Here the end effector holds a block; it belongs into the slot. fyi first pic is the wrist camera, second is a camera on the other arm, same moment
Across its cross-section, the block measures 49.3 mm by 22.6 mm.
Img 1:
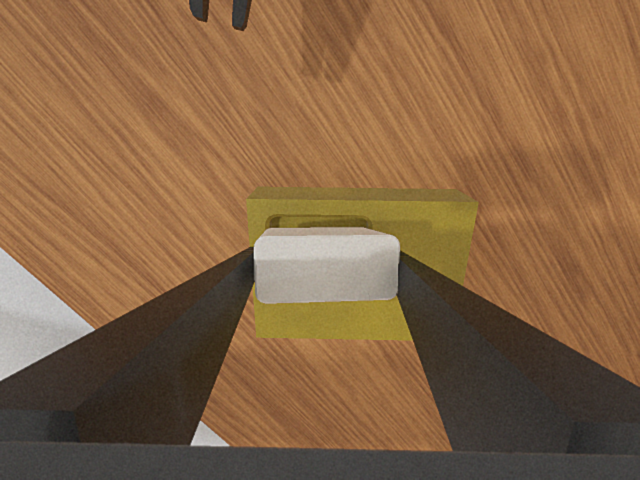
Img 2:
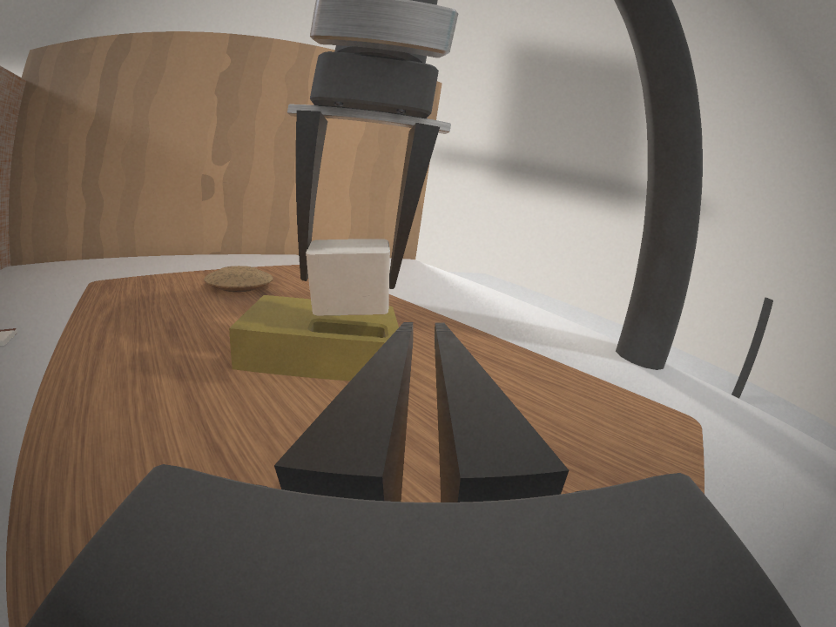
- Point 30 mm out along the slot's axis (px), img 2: (352, 284)
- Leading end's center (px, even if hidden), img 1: (317, 251)
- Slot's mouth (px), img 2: (348, 327)
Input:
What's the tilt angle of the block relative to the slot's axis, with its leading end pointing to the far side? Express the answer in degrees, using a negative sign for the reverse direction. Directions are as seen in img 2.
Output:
15
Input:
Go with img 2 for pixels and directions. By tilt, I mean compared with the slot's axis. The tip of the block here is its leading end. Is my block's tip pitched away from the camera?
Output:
Yes.
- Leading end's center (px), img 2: (350, 306)
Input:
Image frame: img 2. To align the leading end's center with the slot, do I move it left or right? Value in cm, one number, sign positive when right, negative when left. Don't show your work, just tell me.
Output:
-0.04
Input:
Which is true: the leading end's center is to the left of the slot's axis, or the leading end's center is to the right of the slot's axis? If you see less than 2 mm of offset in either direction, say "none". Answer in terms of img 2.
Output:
none
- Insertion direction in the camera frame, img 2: [-0.14, 0.95, 0.29]
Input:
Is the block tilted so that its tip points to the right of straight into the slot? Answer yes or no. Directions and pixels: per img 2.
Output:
yes
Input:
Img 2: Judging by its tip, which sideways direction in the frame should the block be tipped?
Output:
Left
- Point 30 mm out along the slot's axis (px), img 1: (317, 265)
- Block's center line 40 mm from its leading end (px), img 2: (348, 249)
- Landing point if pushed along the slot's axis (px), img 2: (349, 327)
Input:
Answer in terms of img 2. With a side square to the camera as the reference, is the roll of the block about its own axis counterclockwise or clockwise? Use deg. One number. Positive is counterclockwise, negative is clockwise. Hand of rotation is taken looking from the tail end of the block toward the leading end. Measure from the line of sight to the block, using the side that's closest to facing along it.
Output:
-4
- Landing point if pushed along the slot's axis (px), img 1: (317, 240)
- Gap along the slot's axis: 1.50 cm
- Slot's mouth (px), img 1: (318, 240)
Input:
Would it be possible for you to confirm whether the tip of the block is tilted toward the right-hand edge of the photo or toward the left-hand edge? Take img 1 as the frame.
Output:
It is tilted toward the left-hand edge.
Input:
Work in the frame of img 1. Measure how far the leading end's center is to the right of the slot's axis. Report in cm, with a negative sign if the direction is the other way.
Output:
-0.04
